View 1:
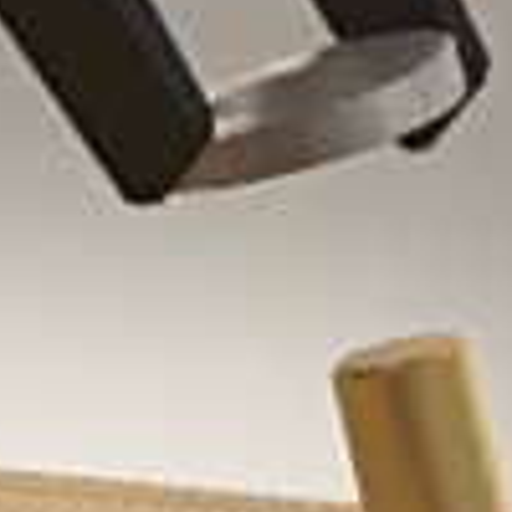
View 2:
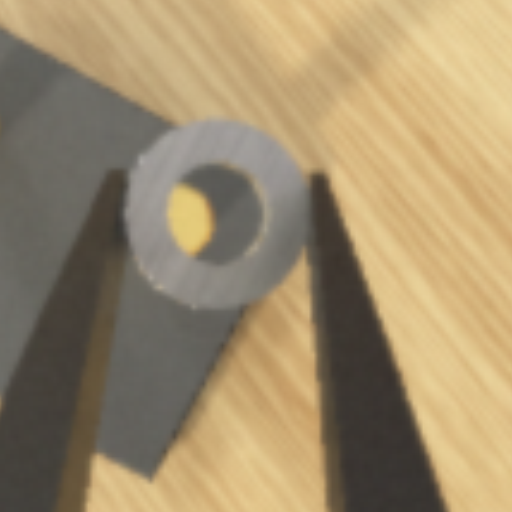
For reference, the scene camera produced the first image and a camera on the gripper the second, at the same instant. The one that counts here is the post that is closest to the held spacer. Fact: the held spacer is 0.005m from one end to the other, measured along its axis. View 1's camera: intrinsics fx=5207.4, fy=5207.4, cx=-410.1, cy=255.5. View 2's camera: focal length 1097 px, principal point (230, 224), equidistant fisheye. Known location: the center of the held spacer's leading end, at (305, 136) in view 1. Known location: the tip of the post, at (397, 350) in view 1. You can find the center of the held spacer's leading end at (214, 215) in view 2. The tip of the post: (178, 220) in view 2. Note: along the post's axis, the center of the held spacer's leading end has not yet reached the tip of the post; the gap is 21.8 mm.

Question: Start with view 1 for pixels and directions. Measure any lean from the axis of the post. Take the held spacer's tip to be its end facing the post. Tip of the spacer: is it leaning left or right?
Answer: Right.

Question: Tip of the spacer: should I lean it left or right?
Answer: Left.
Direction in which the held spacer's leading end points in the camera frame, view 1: [0.31, 0.94, 0.17]
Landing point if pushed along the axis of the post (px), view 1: (360, 364)

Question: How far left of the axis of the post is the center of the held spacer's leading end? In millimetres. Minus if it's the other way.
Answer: +4

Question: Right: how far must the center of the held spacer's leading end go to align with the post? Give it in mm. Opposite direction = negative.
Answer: +4
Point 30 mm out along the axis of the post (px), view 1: (322, 37)
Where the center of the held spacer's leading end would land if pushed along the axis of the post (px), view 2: (202, 222)

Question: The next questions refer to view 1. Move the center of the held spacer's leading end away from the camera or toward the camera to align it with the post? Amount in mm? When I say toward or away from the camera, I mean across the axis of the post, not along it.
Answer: Away, 3 mm

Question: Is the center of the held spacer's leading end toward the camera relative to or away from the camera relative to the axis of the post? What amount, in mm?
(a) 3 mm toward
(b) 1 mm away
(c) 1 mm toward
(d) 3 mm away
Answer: a

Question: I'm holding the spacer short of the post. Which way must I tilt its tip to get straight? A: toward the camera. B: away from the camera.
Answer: A

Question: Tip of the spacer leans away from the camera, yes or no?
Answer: Yes
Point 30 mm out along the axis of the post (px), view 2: (191, 210)

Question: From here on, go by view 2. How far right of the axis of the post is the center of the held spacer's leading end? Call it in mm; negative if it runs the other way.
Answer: +4

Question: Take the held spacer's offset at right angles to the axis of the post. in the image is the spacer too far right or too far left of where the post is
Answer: too far right
